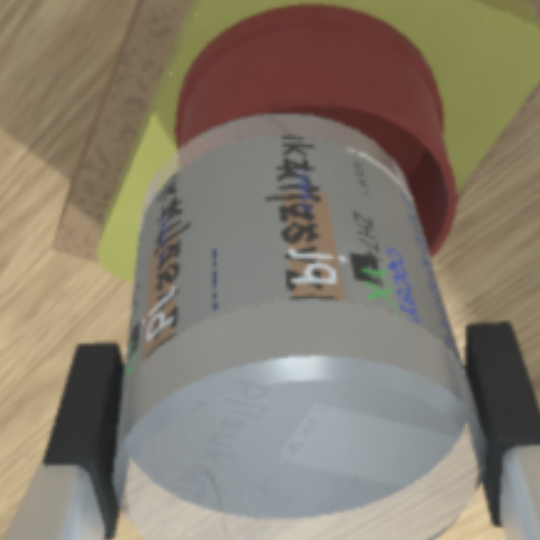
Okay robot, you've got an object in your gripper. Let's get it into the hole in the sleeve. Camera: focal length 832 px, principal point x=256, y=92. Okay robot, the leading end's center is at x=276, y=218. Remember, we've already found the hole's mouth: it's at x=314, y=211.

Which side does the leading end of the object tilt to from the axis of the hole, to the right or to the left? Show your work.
Leading end at x=276, y=218
50 mm back along its center line: x=297, y=442
If it were straight, that would be at x=280, y=449
The difference has a component of 17.3 px to the right
At about 6.61 px/mm, that's 17.3 / 6.61 = 2.6 mm
Its back end leans asin(2.6 / 50) = 3° that way, so its leading end points to the left
Answer: Left

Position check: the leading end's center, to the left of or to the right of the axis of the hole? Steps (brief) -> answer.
Leading end at x=276, y=218, hole at x=314, y=211
Gap along the axis ≈ 7.7 mm
Pushed straight in, it lands at x=275, y=192
Its miss has a component of 37.9 px to the left
Scale that way ≈ 4.75 px/mm
Offset = 37.9 / 4.75 = 8.0 mm
Answer: Left

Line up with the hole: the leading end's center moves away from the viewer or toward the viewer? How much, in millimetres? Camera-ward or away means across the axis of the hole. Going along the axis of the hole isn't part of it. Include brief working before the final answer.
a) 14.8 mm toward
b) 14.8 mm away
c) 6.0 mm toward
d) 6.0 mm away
Leading end at x=276, y=218, hole at x=314, y=211
Gap along the axis ≈ 7.7 mm
Pushed straight in, it lands at x=275, y=192
Its miss has a component of 20.9 px toward the viewer
Scale that way ≈ 3.51 px/mm
Offset = 20.9 / 3.51 = 6.0 mm
Answer: d

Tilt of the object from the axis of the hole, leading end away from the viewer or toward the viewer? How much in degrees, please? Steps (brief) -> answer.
Leading end at x=276, y=218
50 mm back along its center line: x=297, y=442
If it were straight, that would be at x=280, y=449
The difference has a component of 6.5 px toward the viewer
At about 3.77 px/mm, that's 6.5 / 3.77 = 1.7 mm
Its back end leans asin(1.7 / 50) = 2° that way, so its leading end points away from the viewer
Answer: 2° away

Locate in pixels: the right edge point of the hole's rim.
x=447, y=206

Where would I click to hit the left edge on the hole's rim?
x=183, y=217

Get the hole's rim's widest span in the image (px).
265

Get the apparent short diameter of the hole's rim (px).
194

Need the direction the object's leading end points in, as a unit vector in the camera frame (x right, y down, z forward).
[-0.04, -0.55, 0.84]

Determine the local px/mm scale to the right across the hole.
4.7

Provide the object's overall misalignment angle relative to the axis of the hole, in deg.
4
